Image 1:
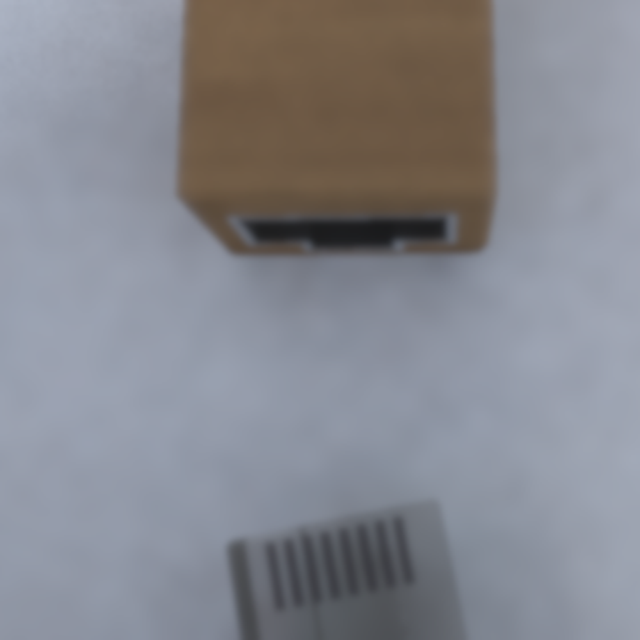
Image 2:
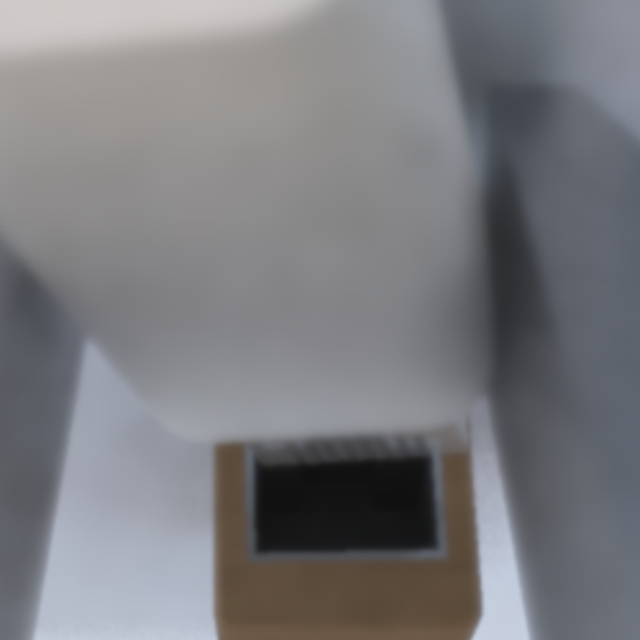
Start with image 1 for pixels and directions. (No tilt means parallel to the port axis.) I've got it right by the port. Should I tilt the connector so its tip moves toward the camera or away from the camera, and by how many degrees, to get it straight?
Tip toward the camera, 2°

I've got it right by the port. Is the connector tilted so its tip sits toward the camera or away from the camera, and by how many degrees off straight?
Tip away from the camera, 2°

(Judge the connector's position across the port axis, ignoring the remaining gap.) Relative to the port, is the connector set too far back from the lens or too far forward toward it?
Too far back from the lens, 1 mm.

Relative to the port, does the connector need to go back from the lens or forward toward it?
Forward toward the lens, 1 mm.

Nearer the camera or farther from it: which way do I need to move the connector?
Nearer the camera.

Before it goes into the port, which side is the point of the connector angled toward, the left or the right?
It's angled toward the left.
